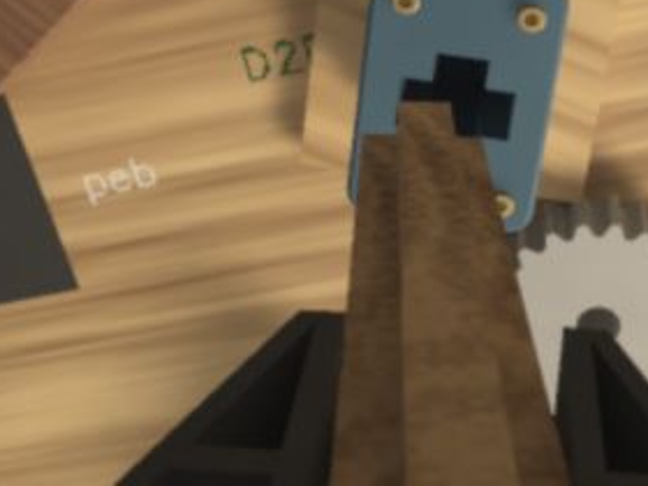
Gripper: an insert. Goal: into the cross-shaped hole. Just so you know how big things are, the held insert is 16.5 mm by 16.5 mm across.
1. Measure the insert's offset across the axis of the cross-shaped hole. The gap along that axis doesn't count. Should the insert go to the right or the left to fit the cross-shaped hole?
It should go to the right.

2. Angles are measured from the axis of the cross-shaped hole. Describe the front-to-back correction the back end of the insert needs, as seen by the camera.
Leaning away from the camera

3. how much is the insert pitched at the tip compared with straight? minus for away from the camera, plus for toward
-11°

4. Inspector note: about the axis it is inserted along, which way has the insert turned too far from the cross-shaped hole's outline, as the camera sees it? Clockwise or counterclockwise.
counterclockwise

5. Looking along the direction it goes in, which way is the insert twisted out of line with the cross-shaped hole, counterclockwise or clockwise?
It's twisted 4° counterclockwise out of line.

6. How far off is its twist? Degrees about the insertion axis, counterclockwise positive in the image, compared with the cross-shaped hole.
+4

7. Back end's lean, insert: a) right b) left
a

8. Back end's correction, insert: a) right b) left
b

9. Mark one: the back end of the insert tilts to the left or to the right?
right
